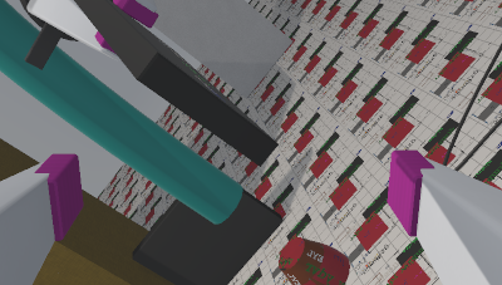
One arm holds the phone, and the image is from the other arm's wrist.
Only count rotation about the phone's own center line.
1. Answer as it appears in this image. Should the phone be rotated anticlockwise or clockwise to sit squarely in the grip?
anticlockwise
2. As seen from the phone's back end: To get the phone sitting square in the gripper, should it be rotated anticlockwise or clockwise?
clockwise
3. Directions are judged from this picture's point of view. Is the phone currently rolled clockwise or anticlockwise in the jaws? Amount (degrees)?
clockwise, 5°
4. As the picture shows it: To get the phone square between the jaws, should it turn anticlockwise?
yes
